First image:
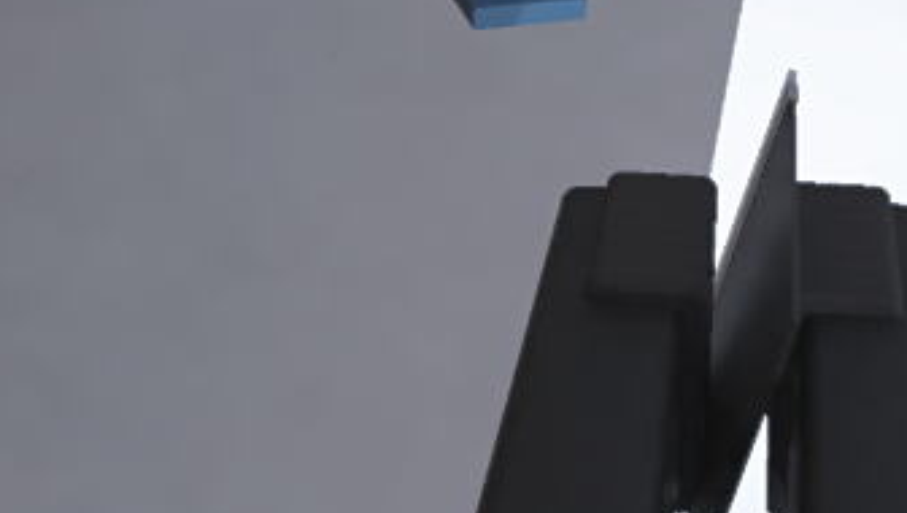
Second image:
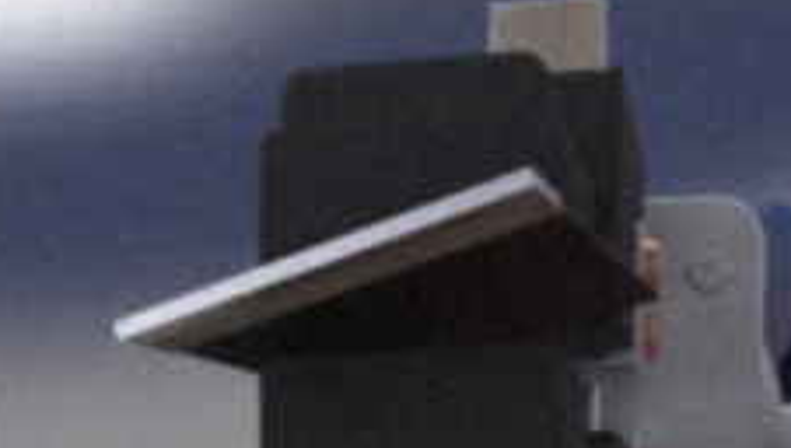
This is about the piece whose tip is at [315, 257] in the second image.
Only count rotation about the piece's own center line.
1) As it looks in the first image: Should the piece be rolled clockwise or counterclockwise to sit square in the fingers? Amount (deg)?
15.8° counterclockwise
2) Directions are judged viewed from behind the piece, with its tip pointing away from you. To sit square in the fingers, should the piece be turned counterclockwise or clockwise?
Counterclockwise
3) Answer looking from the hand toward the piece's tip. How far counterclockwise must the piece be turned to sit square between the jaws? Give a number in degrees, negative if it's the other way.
15.8
